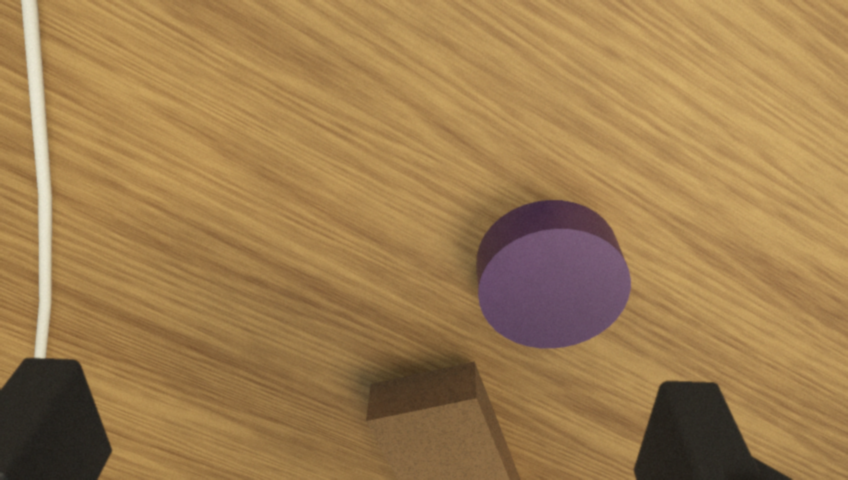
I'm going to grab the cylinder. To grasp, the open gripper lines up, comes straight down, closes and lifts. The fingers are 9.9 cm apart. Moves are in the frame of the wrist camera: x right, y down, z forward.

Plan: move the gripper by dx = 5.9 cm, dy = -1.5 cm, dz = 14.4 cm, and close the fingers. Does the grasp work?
Yes.

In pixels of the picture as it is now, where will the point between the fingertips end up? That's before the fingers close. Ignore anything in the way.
[546, 282]

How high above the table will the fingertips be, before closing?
1.5 cm

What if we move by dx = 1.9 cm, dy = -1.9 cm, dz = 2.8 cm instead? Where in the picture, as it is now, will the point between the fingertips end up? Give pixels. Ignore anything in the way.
[467, 300]

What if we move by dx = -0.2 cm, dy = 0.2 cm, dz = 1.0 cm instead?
[363, 412]

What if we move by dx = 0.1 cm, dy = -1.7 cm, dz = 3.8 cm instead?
[386, 304]

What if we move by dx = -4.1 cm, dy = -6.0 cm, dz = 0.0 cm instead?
[145, 87]

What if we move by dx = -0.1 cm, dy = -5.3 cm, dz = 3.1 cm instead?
[375, 150]

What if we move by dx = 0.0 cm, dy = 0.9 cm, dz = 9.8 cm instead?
[394, 363]

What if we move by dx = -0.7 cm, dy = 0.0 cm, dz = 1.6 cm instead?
[343, 396]
